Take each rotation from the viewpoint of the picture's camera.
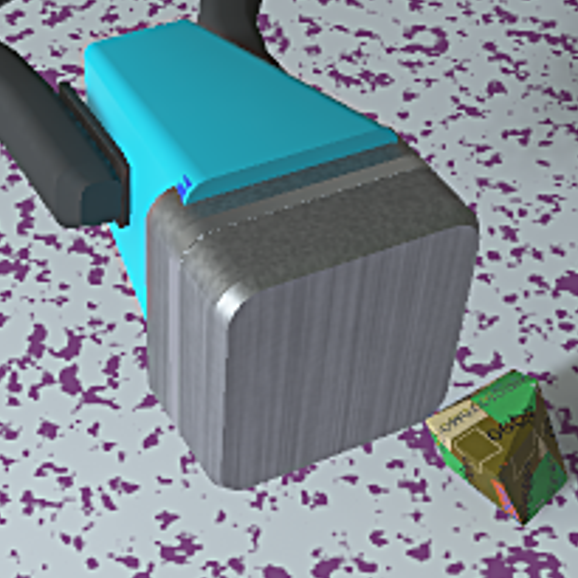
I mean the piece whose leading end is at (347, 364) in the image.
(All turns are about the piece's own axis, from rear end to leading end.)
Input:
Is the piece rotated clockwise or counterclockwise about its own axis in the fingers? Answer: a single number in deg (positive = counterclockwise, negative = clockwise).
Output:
6

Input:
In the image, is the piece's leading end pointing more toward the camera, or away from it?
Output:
toward
